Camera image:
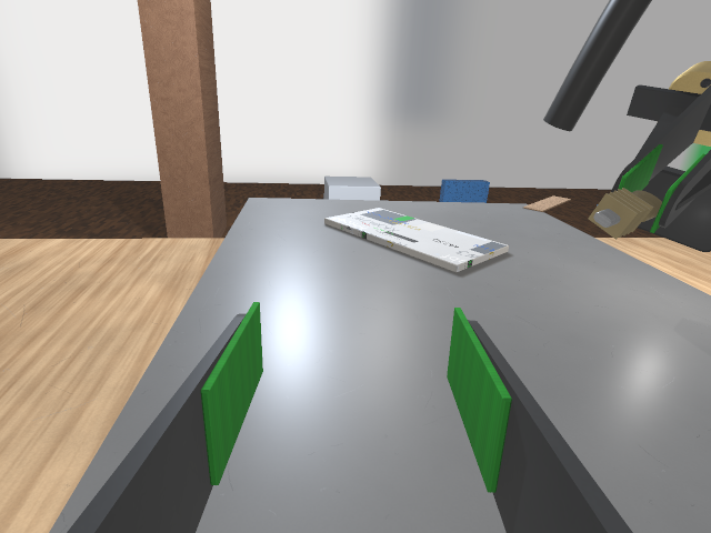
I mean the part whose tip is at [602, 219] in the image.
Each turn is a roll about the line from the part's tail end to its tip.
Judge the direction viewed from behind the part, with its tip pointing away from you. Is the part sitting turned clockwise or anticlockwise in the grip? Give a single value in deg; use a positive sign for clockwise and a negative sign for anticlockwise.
-14

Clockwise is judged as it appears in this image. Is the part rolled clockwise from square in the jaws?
yes

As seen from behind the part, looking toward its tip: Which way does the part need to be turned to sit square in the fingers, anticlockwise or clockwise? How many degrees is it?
clockwise, 14 degrees

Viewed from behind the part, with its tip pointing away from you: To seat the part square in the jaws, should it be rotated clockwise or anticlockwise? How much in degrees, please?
clockwise, 14 degrees
